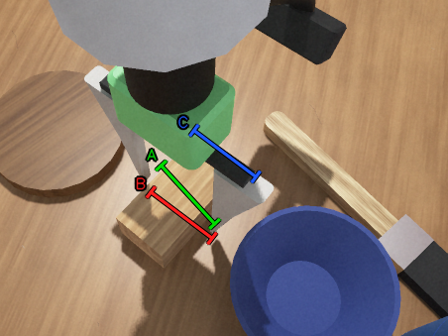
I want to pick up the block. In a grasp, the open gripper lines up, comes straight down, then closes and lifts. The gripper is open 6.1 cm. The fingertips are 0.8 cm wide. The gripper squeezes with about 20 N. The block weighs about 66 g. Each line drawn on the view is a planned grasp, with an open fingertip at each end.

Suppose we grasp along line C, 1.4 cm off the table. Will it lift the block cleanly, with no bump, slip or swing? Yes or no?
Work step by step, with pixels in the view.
Open fingertips: (194, 130) and (255, 176)
Way in: clear.
Between the pads: nothing. They close 0.5 cm to the side of it.
Answer: No
